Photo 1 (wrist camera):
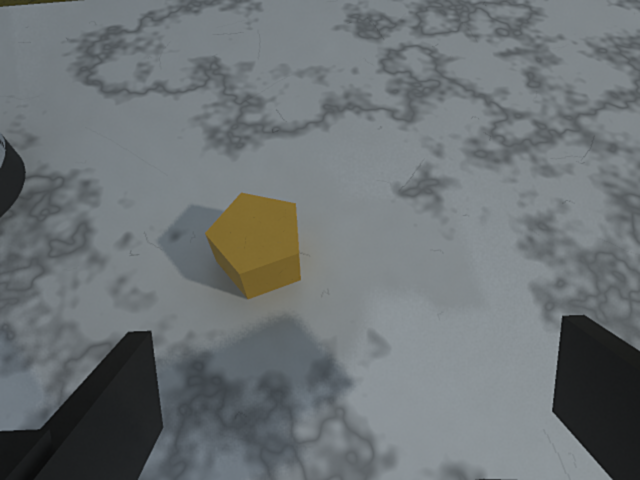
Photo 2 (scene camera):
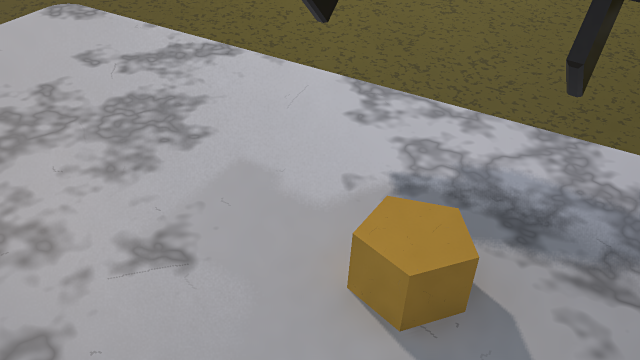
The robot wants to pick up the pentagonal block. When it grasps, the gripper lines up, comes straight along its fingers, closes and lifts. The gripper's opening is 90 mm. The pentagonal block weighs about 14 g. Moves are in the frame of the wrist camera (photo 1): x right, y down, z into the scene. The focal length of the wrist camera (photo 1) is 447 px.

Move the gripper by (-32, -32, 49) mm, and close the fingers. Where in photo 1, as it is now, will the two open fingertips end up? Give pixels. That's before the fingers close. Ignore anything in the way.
(117, 236) and (385, 228)

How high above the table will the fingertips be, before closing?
25 mm

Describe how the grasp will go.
It slips out of the fingers as they lift.

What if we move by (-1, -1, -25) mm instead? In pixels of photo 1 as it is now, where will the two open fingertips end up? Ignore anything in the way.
(99, 419) and (620, 397)

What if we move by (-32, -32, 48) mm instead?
(116, 237) and (385, 229)

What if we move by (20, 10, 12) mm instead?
(257, 403) and (609, 389)

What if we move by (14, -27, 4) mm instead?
(226, 257) and (604, 245)
